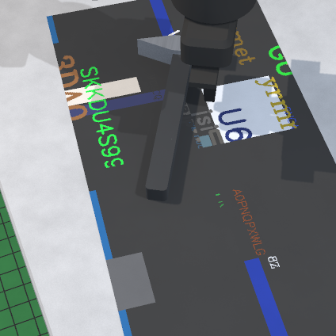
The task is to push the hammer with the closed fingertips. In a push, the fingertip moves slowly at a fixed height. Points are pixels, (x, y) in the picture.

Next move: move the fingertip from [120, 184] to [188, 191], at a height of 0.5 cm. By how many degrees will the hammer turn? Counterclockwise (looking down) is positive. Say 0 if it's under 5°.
15

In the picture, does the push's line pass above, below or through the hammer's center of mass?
Below it

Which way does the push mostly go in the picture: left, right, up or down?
right
